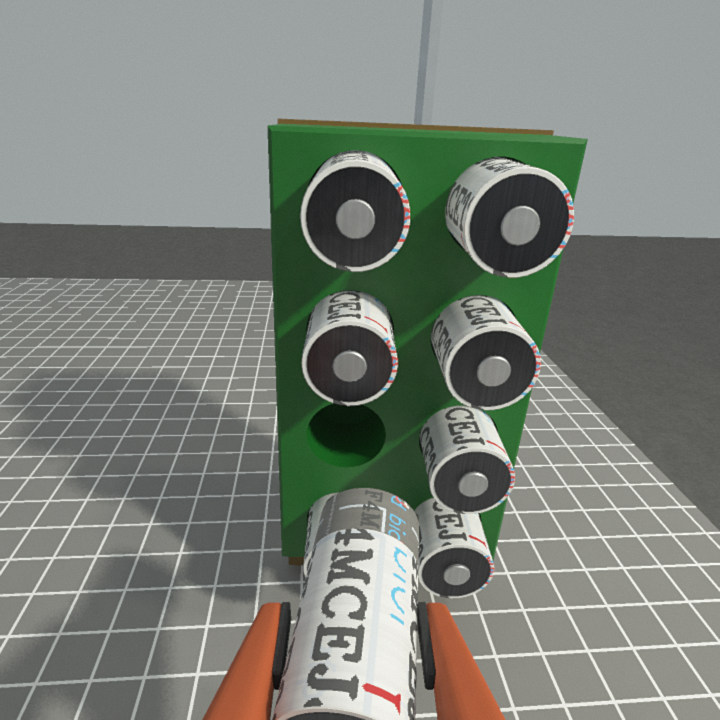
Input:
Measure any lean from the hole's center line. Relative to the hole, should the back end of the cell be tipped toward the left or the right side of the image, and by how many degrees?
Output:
Toward the right side, 7 degrees
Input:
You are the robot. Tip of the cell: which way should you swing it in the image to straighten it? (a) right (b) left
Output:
b
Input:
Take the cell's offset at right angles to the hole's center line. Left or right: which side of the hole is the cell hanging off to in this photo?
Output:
right
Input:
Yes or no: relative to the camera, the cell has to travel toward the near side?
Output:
No
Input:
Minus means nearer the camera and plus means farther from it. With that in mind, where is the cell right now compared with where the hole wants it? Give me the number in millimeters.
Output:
-3 mm
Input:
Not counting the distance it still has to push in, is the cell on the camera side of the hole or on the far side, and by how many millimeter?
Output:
On the camera side, 3 mm.
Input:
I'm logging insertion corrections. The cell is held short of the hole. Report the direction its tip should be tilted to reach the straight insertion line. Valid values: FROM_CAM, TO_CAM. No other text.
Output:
FROM_CAM
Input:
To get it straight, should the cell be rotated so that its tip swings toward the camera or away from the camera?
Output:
Away from the camera
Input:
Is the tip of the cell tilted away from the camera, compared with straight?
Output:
No
